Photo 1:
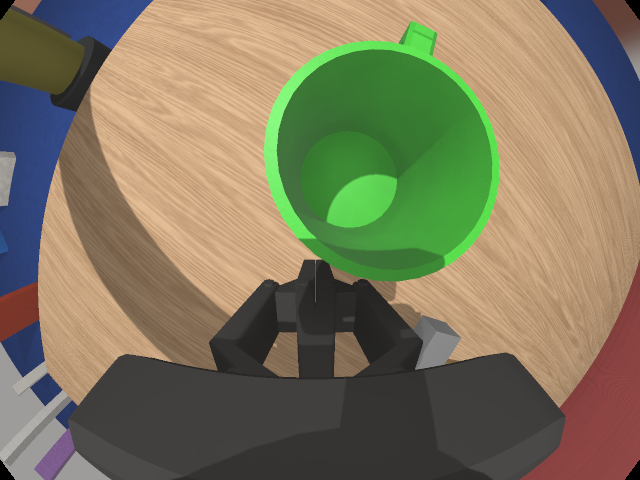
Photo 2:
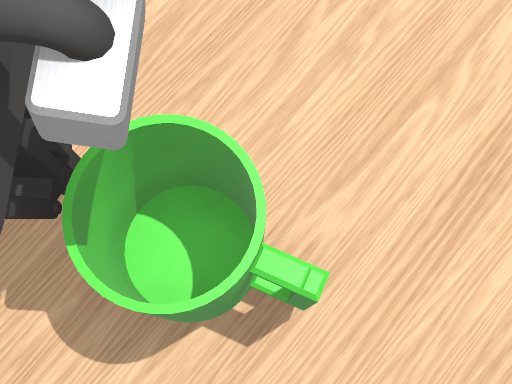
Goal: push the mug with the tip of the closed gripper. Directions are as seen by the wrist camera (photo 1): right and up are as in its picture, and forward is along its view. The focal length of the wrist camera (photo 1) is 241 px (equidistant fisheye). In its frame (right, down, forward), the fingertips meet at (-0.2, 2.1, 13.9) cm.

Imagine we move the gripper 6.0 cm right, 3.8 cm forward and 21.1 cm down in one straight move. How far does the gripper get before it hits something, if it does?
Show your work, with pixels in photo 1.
Path of the gripper's tip: (315, 276) to (374, 459)
Height above the table: 3.3 cm to 3.3 cm
Nothing is in the way.
Answer: All the way

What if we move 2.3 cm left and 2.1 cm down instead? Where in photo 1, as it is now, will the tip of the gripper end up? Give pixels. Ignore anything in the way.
(277, 310)

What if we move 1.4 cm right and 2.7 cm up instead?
(339, 230)

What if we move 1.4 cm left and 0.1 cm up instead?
(291, 274)

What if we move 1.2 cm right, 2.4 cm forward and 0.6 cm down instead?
(334, 280)

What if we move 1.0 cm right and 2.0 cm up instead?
(332, 242)

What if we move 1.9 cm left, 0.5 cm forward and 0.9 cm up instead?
(283, 260)

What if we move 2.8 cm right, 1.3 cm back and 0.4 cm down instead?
(366, 287)

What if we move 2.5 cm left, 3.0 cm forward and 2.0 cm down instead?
(281, 296)
